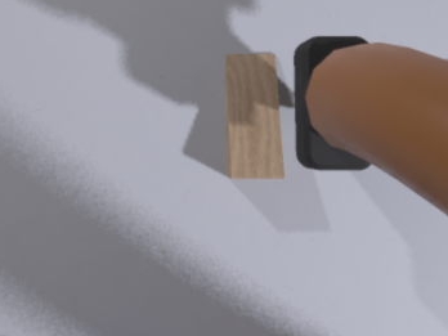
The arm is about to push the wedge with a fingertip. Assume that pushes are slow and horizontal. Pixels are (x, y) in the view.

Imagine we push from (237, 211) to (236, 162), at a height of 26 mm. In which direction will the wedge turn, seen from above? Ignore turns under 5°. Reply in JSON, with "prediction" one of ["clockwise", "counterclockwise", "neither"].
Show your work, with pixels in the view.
In the view, it goes mostly up.
The center of mass is at (253, 132).
The push's line passes left of the center of mass.
Pushing up, left of the center of mass, turns it clockwise.
Answer: {"prediction": "clockwise"}
